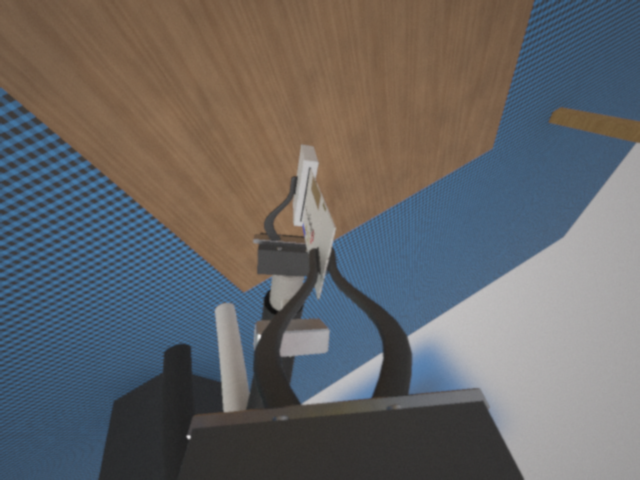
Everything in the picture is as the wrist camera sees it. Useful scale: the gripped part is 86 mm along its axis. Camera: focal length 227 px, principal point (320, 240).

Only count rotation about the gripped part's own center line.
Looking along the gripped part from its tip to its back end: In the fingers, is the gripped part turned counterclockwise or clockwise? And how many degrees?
14° counterclockwise

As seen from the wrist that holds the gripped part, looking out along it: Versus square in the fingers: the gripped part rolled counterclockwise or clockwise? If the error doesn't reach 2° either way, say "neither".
Clockwise

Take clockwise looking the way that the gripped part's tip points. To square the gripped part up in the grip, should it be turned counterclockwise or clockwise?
Counterclockwise

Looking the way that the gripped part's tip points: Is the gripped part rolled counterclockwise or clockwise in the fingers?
Clockwise
